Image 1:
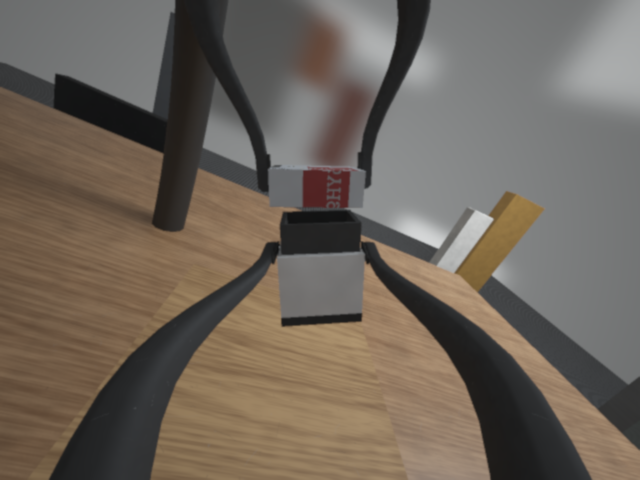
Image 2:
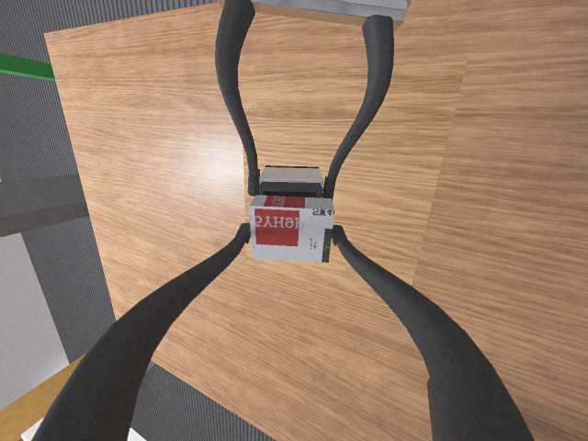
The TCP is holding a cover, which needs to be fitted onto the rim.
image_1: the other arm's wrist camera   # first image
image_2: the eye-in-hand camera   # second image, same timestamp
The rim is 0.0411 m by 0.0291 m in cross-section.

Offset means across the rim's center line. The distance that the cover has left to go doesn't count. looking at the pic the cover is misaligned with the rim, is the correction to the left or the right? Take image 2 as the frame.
to the left
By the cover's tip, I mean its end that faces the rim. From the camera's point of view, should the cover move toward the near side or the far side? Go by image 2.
Toward the near side.
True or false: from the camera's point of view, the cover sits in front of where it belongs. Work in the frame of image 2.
False
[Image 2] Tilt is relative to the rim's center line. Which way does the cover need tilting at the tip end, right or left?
Left
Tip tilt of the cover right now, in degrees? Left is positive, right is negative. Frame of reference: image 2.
-2°
